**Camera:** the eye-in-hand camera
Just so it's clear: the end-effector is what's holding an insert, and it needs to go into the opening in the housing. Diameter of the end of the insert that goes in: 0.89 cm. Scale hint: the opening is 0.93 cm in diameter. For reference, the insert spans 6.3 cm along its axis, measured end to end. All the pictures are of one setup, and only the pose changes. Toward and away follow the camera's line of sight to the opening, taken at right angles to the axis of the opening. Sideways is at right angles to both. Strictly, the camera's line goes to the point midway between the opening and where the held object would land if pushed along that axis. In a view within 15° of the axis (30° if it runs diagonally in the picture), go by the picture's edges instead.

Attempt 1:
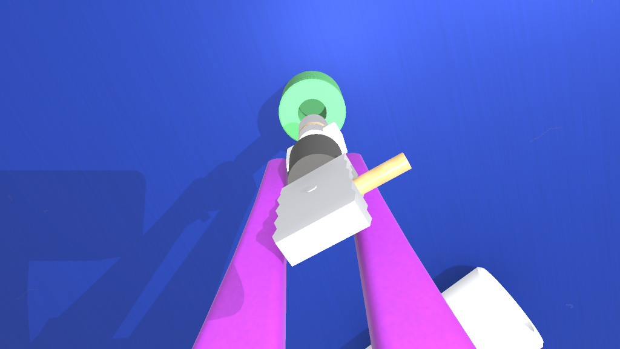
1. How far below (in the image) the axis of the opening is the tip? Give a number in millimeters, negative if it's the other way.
1.8

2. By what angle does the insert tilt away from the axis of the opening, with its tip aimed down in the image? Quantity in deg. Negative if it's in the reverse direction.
1

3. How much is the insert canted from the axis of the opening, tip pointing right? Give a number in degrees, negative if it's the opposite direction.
-1

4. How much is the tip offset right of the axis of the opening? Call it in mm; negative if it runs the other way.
0.3
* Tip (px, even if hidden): (313,128)
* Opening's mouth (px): (312,113)
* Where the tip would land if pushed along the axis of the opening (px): (313,118)
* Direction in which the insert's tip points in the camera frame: [-0.01, -0.37, 0.93]

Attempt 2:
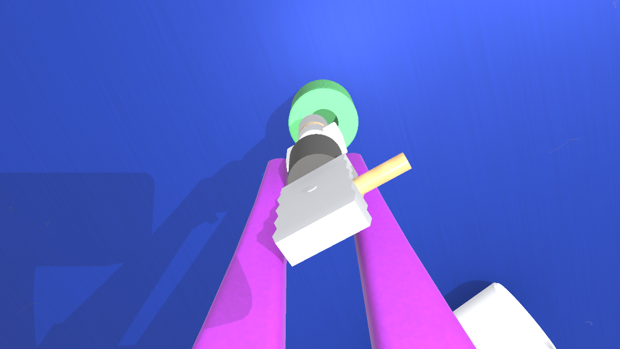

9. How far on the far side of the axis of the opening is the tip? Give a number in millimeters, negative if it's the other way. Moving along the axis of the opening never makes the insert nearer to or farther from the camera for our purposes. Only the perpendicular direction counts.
0.0

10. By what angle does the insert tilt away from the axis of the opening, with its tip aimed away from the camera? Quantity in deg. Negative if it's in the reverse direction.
0

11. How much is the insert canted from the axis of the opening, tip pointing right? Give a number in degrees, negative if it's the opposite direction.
-1

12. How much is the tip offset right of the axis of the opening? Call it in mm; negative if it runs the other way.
-3.0
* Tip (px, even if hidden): (313,128)
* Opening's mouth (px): (323,123)
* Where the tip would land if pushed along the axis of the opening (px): (313,124)
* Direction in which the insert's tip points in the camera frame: [-0.01, -0.37, 0.93]

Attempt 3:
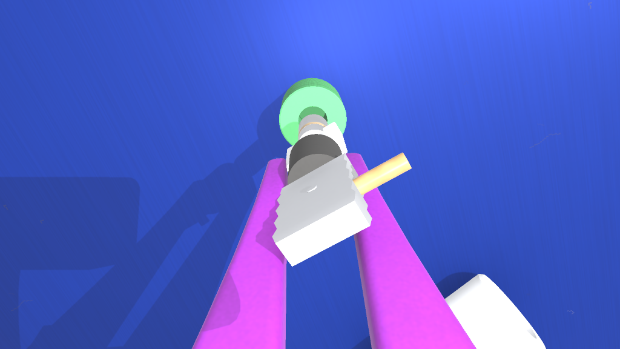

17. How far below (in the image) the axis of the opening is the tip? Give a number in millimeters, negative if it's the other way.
-0.1

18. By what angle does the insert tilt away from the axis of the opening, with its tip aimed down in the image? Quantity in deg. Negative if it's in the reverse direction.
0

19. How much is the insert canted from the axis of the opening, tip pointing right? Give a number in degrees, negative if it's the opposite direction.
0

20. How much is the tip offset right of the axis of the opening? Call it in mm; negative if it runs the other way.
0.0
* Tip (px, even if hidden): (313,128)
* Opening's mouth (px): (312,120)
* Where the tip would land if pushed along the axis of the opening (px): (312,120)
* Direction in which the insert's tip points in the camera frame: [-0.01, -0.37, 0.93]

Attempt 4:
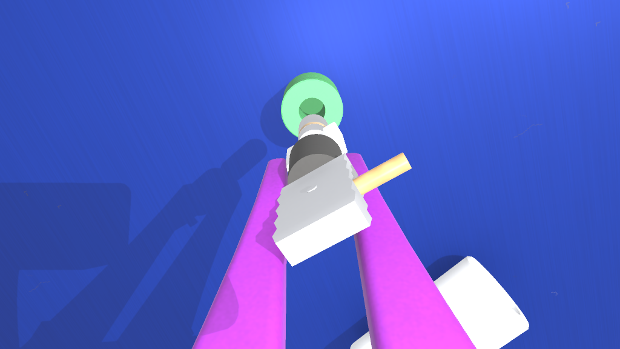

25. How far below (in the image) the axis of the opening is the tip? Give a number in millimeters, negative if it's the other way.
0.0

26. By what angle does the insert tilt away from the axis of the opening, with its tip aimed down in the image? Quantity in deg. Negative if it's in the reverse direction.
0

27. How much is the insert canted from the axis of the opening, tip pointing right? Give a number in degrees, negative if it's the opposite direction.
0

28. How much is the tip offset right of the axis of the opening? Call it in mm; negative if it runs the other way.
0.0
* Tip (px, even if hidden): (313,128)
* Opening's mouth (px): (312,111)
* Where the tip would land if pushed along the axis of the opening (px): (312,111)
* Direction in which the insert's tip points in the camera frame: [-0.01, -0.37, 0.93]

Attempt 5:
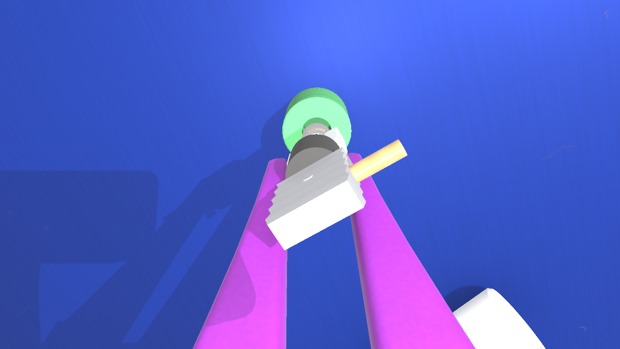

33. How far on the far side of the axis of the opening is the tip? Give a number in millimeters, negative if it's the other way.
0.1

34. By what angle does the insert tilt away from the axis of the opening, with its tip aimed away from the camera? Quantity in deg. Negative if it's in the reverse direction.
5

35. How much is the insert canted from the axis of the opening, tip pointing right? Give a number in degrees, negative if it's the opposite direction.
0

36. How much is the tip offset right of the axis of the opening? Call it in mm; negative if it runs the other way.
0.0
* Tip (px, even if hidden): (316,137)
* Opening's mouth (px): (316,131)
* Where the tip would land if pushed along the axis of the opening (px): (316,132)
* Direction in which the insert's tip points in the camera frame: [0.02, -0.28, 0.96]

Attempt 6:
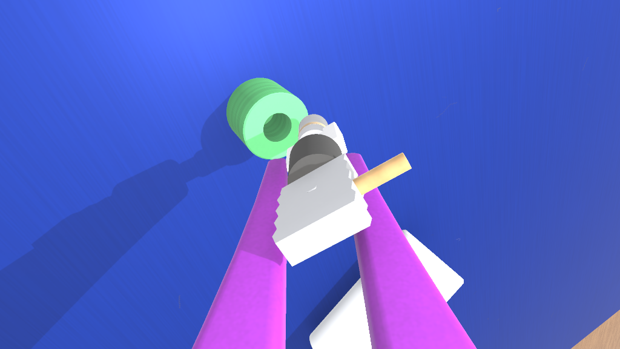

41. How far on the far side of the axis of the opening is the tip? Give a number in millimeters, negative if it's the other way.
5.7

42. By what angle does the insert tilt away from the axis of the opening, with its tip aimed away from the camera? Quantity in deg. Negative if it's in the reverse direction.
25

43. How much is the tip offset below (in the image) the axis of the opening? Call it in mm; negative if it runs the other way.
-6.6
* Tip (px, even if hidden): (313,128)
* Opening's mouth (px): (277,127)
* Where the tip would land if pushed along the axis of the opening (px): (303,120)
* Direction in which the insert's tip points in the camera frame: [-0.01, -0.37, 0.93]

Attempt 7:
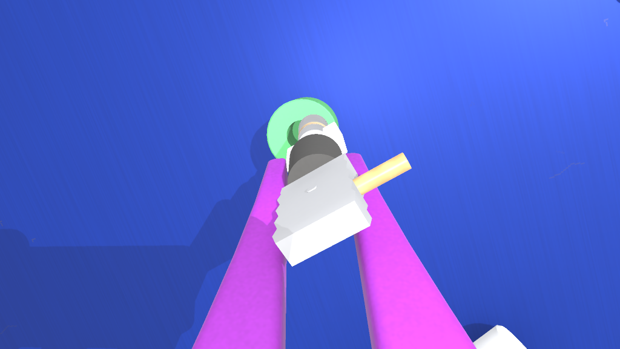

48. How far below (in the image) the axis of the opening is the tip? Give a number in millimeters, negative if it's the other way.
-2.2

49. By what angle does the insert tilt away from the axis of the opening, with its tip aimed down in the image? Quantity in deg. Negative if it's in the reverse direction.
-9

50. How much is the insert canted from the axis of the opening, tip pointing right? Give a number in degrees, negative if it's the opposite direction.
-6

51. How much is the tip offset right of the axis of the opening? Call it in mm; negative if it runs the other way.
3.6
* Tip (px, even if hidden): (313,128)
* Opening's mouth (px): (301,135)
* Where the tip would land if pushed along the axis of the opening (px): (313,128)
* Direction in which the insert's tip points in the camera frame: [-0.01, -0.37, 0.93]

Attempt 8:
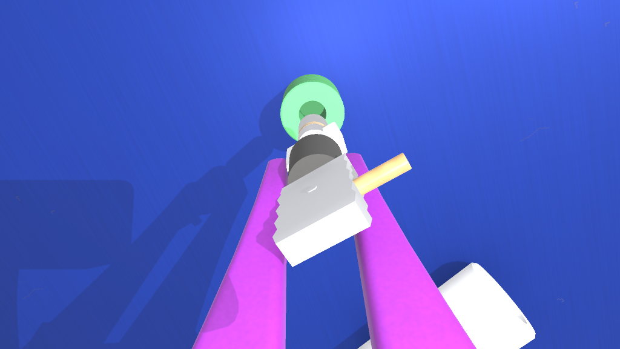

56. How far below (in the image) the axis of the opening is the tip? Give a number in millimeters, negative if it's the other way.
0.0

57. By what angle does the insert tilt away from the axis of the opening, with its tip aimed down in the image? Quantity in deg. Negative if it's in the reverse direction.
0

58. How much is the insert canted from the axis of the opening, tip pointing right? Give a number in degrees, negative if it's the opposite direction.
0

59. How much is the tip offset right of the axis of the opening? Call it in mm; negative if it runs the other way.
-0.1
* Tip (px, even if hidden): (313,128)
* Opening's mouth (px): (312,114)
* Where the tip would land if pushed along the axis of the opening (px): (312,114)
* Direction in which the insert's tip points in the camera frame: [-0.02, -0.37, 0.93]
